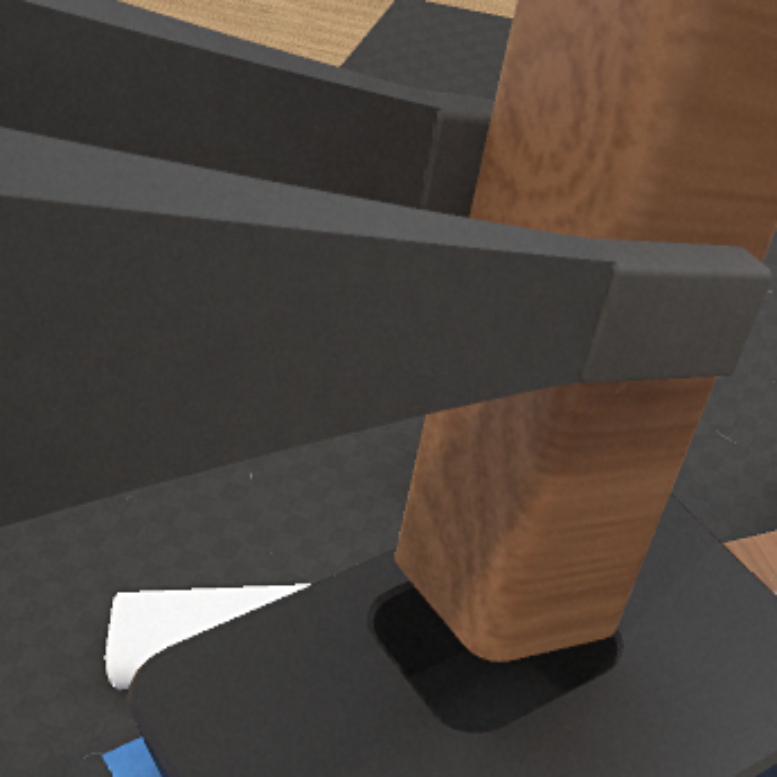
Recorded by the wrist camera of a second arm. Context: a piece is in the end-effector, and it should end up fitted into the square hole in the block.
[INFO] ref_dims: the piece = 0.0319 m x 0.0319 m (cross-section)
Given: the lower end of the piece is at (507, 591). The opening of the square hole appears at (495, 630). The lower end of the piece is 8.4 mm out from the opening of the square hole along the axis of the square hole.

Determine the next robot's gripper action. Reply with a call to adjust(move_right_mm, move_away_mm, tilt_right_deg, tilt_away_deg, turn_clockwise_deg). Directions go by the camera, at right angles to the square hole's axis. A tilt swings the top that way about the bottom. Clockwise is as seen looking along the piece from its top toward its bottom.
adjust(-2.5, -1.7, -16, -10, 0)
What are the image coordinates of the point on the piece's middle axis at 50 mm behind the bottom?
(589, 326)
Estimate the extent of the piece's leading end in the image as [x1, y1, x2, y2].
[383, 527, 627, 666]
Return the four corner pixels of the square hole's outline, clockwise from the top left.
(357, 608), (524, 533), (634, 653), (462, 742)
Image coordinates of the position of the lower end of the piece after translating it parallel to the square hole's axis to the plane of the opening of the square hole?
(509, 623)
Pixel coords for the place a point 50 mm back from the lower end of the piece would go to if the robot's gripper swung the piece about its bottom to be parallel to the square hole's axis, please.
(497, 344)
